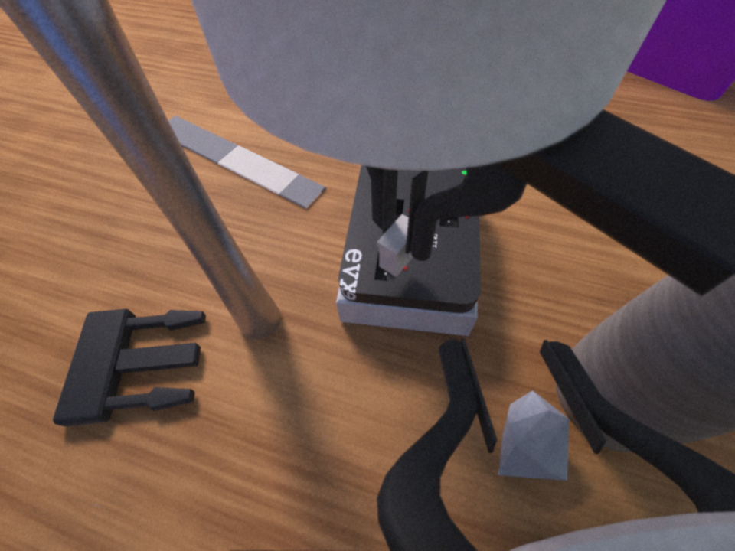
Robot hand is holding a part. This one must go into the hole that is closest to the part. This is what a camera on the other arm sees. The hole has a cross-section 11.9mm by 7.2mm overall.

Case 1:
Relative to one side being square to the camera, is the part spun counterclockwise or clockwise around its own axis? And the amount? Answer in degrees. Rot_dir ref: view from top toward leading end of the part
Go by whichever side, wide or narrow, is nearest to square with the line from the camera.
32° clockwise

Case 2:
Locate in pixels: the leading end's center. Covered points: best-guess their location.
[398, 260]

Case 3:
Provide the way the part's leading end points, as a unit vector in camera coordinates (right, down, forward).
[0.03, 0.52, 0.85]

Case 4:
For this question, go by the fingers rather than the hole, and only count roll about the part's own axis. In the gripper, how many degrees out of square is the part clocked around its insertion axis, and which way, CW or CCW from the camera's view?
12° CCW

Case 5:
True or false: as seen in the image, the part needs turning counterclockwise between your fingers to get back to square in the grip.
False

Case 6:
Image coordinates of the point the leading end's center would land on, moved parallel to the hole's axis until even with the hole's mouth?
[397, 274]

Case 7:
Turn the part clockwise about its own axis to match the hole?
No

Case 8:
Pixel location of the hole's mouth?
[386, 266]

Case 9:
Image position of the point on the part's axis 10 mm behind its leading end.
[399, 241]

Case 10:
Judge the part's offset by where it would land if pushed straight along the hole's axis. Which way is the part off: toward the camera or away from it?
Toward the camera, 3.2 mm.

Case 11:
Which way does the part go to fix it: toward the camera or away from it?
Away from the camera, 3.2 mm.

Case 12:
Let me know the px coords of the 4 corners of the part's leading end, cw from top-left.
[399, 243], [416, 253], [396, 277], [379, 266]
